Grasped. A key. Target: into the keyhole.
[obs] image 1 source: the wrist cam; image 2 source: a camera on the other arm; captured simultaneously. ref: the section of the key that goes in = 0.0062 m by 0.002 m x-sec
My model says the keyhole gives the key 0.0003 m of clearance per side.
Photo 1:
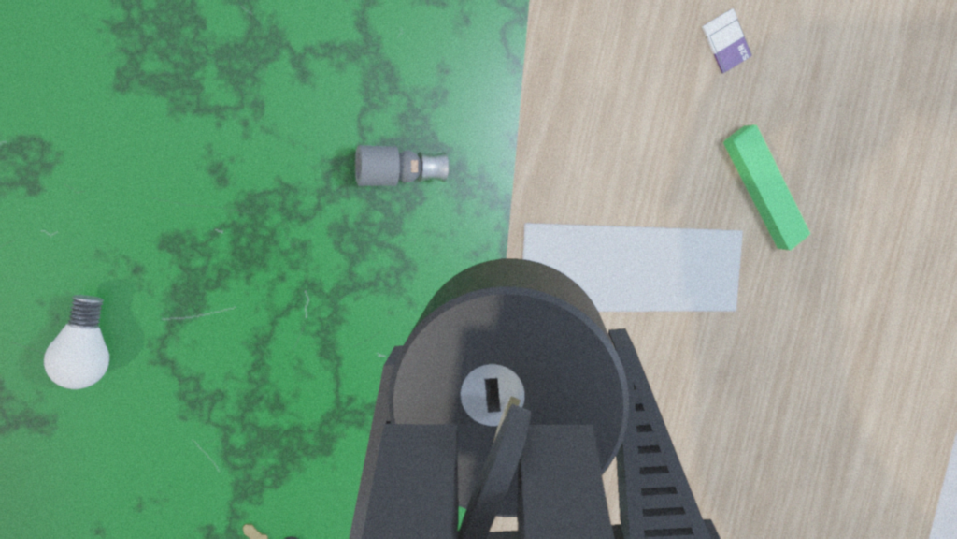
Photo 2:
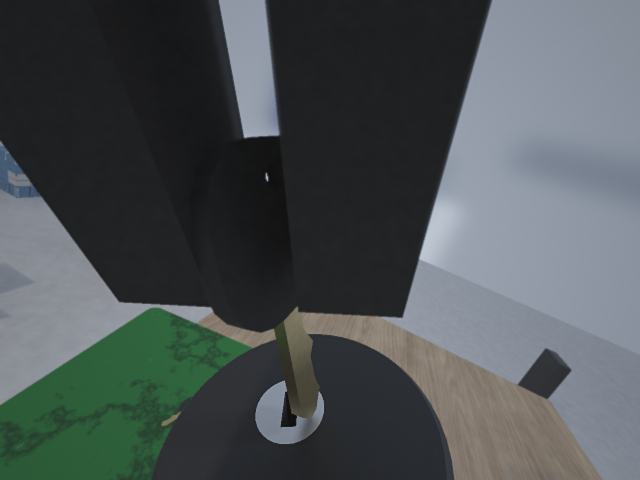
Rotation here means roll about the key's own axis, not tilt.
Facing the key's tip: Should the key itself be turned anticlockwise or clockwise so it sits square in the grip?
clockwise
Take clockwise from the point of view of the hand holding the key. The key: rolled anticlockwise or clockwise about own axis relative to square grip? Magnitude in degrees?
clockwise, 21.7°
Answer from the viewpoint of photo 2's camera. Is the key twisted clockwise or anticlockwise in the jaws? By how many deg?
clockwise, 21.7°
